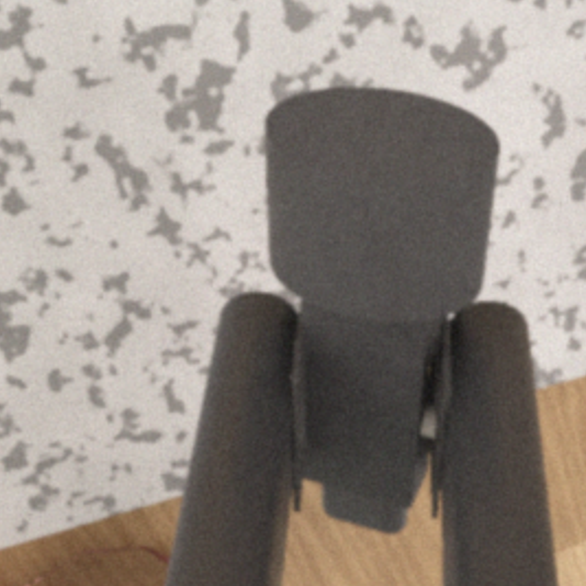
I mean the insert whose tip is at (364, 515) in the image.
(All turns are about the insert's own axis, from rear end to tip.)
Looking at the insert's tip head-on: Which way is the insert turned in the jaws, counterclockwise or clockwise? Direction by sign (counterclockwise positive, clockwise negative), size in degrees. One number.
17

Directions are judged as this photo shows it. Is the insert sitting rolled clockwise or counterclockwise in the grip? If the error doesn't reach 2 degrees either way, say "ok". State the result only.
clockwise

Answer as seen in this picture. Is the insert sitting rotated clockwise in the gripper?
yes

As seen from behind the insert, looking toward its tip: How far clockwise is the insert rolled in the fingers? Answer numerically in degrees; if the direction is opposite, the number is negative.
17
